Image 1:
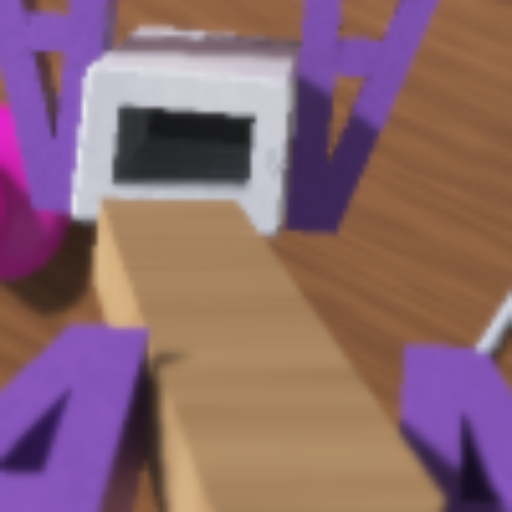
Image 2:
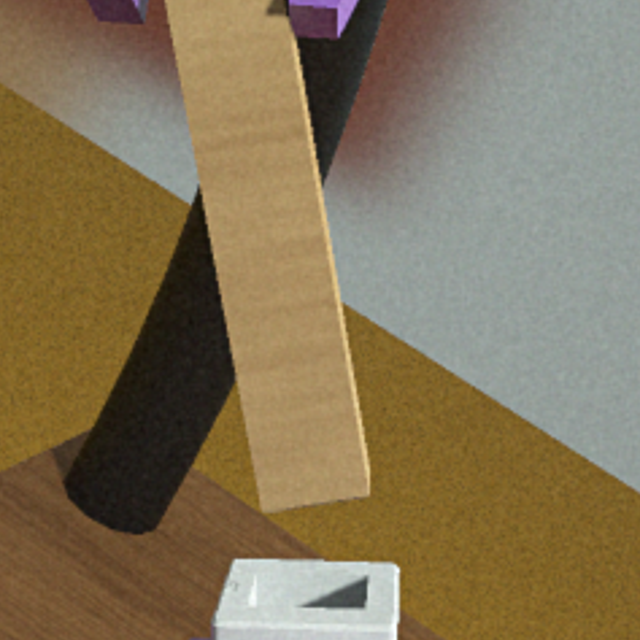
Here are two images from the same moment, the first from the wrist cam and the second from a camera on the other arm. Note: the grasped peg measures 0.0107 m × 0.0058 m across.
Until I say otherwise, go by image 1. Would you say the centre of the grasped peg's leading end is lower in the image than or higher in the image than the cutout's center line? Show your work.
Tip at (165, 237), cutout at (183, 150)
Gap along the axis ≈ 7.3 mm
Pushed straight in, it lands at (173, 221)
Its miss has a component of 70.7 px toward the bottom of the picture
Scale that way ≈ 12.94 px/mm
Offset = 70.7 / 12.94 = 5.5 mm
=> Lower

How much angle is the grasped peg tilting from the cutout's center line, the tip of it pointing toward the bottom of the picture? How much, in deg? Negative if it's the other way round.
-1

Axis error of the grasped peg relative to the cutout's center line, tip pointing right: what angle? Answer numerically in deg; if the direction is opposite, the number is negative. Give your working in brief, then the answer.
Tip at (165, 237)
50 mm back along its center line: (252, 421)
If it were straight, that would be at (81, 404)
The difference has a component of 170.0 px right
At about 18.5 px/mm, that's 170.0 / 18.5 = 9.2 mm
Its rear end leans asin(9.2 / 50) = 11° that way, so its tip points left
=> -11

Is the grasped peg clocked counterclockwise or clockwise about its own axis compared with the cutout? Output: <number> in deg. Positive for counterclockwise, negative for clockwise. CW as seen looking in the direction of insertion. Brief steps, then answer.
Across its tip, its midline runs from (101, 236) to (228, 238)
Matched to the cutout, that would run from (101, 234) to (228, 240)
So it's rolled about 2° counterclockwise
=> 2
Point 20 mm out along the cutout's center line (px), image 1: (160, 189)
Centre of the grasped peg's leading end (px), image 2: (318, 494)
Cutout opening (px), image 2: (309, 590)
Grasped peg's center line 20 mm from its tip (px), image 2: (283, 304)
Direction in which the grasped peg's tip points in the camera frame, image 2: [0.15, 0.97, 0.16]
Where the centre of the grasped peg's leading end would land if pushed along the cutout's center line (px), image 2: (316, 562)

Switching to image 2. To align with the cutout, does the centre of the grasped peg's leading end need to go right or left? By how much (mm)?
Left, 0.7 mm

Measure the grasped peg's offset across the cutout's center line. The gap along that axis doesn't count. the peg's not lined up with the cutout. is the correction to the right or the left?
to the left
